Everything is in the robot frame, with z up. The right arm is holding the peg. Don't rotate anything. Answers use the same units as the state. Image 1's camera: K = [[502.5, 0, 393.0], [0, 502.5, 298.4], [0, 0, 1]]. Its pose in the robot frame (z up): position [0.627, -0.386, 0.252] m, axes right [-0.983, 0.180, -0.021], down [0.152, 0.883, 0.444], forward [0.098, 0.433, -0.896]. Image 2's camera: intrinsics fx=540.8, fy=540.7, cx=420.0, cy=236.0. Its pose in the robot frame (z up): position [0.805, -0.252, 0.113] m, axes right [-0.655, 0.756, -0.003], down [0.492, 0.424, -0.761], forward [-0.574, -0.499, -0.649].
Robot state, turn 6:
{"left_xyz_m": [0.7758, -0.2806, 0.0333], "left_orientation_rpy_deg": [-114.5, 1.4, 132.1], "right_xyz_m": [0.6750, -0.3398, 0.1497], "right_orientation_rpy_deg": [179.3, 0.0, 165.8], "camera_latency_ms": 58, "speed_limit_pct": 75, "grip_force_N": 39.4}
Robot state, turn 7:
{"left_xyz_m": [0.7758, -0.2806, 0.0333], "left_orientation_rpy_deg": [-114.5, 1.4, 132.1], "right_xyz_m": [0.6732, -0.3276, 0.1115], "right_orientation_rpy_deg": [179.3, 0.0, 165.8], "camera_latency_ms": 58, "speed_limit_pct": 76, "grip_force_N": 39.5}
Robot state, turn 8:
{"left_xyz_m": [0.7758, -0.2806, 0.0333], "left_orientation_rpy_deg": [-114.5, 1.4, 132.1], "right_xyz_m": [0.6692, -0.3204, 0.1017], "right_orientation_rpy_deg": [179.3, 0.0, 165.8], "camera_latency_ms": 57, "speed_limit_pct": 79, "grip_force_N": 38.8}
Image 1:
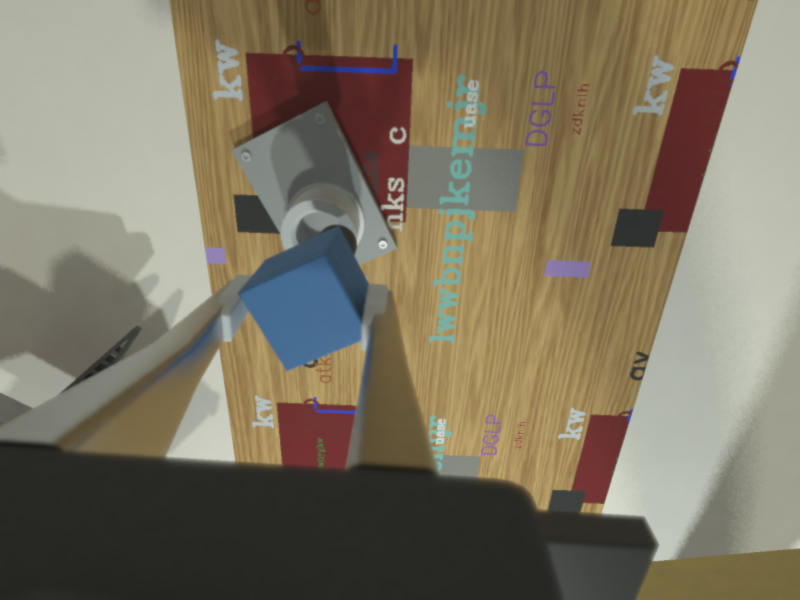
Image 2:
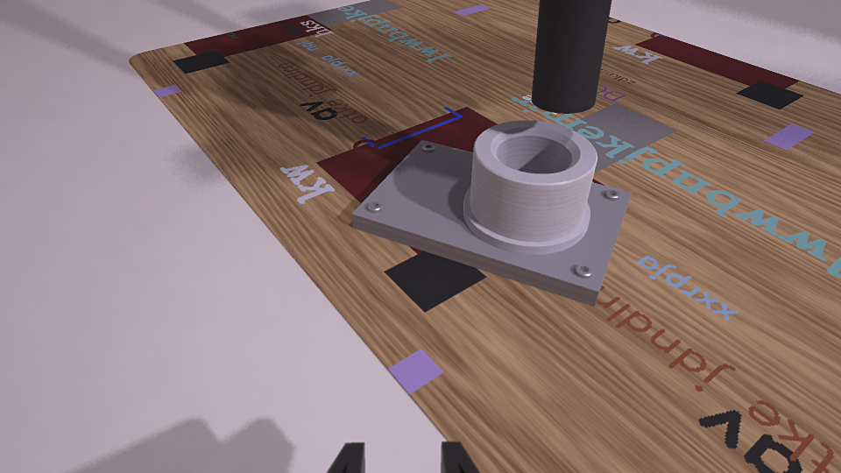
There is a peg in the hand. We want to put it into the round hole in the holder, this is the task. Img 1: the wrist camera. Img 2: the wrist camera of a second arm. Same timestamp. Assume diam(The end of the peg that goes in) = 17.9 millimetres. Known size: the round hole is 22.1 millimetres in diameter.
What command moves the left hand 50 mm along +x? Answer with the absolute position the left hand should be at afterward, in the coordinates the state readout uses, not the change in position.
[0.8258, -0.2806, 0.0333]
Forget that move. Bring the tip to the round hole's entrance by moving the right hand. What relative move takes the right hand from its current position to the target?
[0.0102, -0.0011, -0.0120]
